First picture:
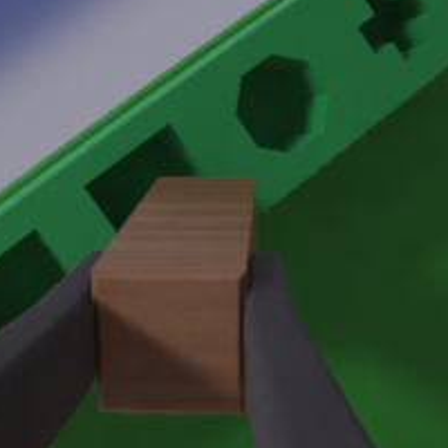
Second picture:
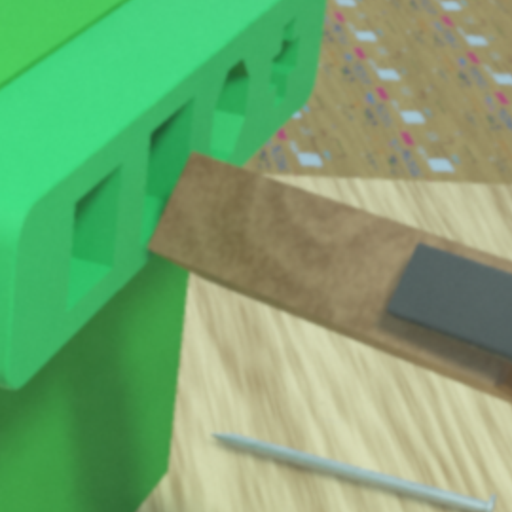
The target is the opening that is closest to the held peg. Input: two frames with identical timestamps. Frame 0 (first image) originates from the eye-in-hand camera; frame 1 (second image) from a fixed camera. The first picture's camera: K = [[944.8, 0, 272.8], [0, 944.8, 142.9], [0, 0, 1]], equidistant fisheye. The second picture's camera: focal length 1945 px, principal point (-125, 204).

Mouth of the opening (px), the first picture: (158, 198)
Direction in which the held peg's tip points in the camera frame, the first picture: [0.00, -0.13, 0.99]
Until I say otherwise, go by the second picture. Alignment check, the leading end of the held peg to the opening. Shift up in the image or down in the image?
Up
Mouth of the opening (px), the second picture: (167, 169)
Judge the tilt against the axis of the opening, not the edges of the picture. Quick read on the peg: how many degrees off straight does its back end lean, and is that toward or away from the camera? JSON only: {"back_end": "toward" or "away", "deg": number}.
{"back_end": "toward", "deg": 21}
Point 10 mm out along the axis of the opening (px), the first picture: (168, 198)
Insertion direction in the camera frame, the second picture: [-0.87, -0.22, 0.43]
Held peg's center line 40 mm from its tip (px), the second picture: (360, 277)
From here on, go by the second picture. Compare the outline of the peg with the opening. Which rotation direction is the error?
Clockwise
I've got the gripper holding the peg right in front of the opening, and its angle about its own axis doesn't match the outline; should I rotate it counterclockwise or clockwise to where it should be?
Rotate it 35° counterclockwise.
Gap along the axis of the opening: 4.8 mm
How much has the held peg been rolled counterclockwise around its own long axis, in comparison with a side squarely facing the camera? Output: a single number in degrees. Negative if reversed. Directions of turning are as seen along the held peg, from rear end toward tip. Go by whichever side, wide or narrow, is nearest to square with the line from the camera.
-6
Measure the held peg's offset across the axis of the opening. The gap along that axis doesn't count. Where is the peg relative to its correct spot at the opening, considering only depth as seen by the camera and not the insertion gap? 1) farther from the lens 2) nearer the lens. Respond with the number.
1
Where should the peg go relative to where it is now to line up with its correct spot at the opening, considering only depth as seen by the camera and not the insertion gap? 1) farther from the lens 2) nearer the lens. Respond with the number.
2
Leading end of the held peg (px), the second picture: (194, 215)
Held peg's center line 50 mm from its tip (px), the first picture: (187, 287)
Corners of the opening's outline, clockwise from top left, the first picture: (83, 186), (169, 122), (230, 209), (147, 273)
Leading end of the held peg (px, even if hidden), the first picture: (208, 223)
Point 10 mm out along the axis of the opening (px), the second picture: (216, 181)
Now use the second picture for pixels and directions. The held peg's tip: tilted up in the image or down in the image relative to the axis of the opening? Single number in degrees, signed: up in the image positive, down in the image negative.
6
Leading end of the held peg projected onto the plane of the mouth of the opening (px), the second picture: (171, 209)
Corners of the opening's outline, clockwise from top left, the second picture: (150, 132), (194, 94), (183, 204), (139, 246)
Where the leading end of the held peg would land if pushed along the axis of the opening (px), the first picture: (202, 222)
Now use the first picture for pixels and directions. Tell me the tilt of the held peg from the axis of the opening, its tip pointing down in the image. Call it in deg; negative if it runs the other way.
-10
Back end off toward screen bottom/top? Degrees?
Toward screen bottom, 10°
